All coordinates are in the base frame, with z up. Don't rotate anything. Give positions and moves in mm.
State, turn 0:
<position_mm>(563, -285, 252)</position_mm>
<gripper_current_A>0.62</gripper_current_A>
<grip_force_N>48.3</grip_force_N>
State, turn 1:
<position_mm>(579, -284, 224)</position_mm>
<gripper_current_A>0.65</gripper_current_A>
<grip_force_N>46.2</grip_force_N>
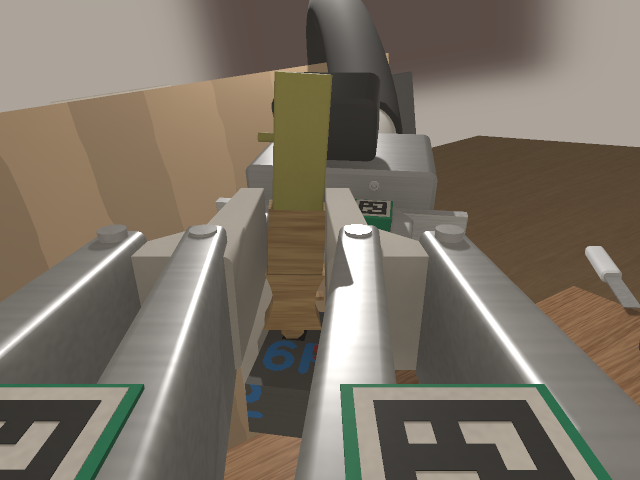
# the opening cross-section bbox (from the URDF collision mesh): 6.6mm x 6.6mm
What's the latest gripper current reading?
0.65 A
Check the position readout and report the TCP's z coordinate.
224
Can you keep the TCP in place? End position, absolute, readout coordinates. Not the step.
(579, -284, 224)
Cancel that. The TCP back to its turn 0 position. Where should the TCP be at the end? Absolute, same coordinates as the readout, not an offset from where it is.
(563, -285, 252)
